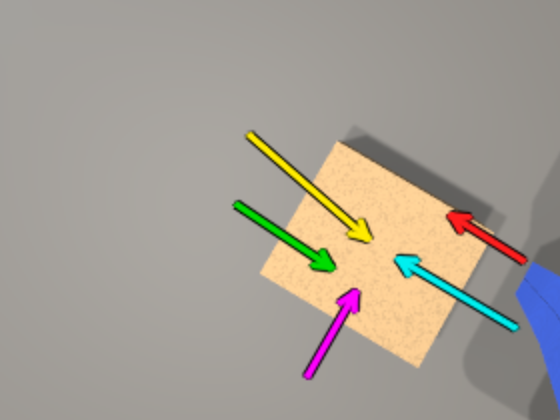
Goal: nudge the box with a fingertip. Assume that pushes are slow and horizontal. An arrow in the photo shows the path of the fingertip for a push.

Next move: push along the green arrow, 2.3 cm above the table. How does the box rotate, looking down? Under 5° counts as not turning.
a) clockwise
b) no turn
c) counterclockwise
c
